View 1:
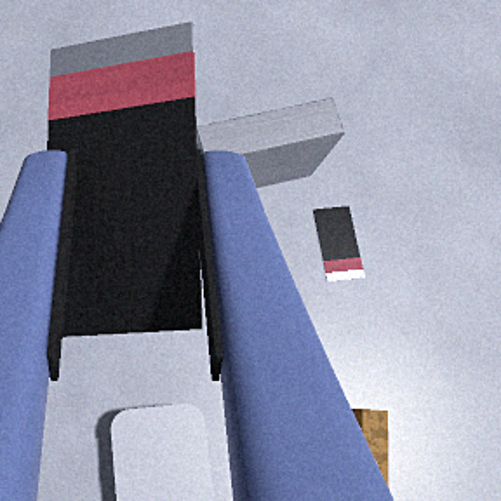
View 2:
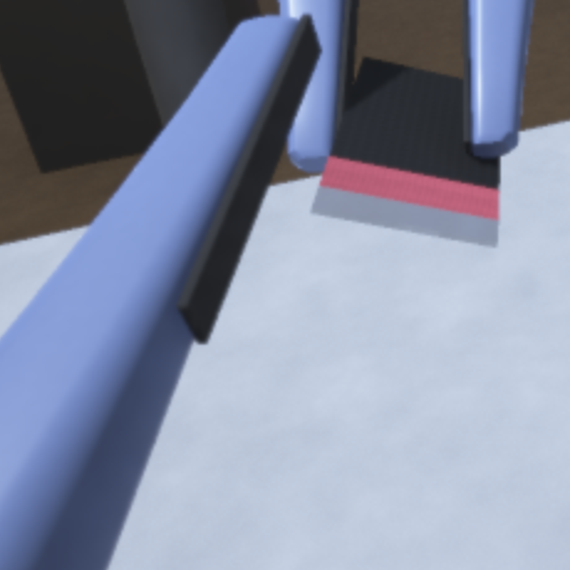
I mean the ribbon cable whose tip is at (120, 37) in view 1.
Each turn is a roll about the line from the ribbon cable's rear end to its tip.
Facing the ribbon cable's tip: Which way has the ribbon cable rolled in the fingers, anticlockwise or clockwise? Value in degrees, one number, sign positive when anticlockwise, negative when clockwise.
-19

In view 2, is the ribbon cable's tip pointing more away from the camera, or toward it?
Toward

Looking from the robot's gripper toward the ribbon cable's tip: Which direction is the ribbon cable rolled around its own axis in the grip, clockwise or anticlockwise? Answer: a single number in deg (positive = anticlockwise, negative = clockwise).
+19

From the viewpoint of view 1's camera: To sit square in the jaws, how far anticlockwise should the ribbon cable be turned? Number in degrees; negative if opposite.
-19
